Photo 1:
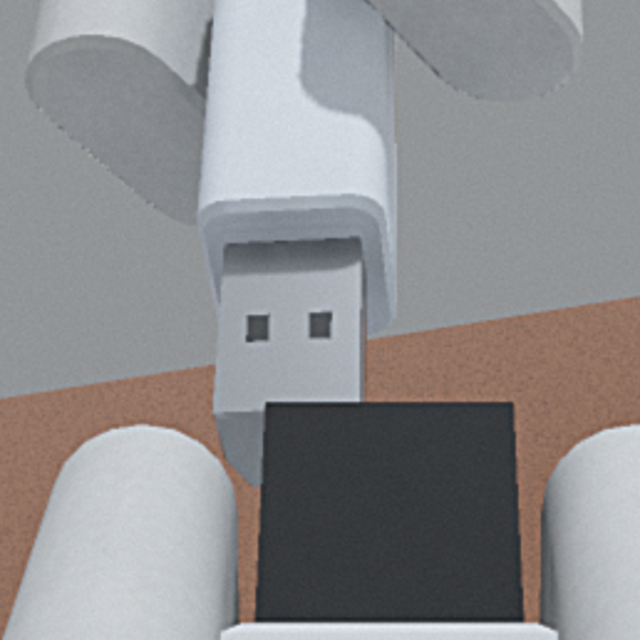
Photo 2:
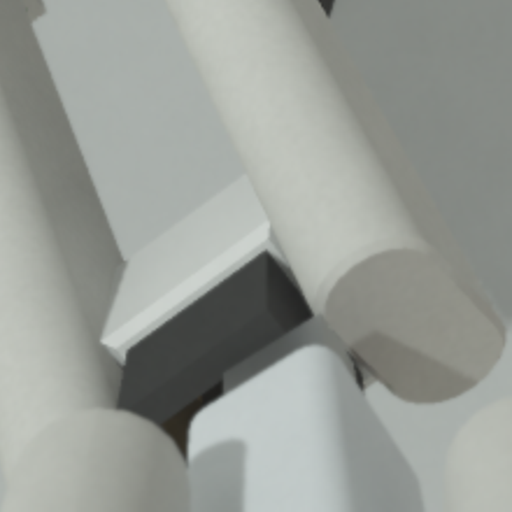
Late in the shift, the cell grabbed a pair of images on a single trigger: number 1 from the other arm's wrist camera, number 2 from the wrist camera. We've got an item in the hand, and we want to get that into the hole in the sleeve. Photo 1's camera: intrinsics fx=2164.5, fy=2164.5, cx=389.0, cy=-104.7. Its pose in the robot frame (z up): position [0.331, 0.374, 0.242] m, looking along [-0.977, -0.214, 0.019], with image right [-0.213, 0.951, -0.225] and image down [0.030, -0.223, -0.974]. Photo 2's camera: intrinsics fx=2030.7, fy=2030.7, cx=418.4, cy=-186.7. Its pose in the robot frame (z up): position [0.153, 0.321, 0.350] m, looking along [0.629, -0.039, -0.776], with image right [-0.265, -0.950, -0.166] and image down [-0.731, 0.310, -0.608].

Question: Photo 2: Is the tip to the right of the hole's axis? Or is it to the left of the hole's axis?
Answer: right
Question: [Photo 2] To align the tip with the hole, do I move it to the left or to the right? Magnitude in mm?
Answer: left, 4.0 mm
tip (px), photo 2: (299, 382)
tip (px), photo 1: (292, 451)
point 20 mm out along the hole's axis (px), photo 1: (389, 180)
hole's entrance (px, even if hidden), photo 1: (389, 465)
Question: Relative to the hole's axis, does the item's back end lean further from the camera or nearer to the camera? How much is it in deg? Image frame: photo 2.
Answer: further, 1°
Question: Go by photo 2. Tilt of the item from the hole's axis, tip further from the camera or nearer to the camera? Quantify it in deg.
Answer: nearer, 1°
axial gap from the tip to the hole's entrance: 0.5 mm
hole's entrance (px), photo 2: (243, 431)
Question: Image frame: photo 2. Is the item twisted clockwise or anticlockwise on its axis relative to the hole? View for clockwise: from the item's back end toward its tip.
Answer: clockwise
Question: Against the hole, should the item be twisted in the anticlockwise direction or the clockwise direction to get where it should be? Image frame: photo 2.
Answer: anticlockwise
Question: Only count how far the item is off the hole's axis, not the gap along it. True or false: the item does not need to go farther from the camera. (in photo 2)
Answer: False
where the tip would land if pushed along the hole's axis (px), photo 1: (292, 458)
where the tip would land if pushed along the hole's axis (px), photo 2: (299, 380)
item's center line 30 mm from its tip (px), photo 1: (307, 54)
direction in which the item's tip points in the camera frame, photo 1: [0.00, 0.68, -0.74]
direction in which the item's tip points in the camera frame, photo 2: [-0.09, -0.13, 0.99]
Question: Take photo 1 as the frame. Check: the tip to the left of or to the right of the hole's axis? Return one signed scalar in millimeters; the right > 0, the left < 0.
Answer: -5.4
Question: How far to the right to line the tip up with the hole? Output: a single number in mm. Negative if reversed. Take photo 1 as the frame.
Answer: 5.4
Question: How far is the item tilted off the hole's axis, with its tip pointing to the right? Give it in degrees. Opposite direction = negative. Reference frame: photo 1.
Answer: 0
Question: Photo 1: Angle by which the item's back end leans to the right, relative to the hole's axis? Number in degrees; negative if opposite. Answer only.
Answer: 0
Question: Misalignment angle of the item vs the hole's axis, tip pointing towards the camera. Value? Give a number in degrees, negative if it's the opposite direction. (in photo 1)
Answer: 1
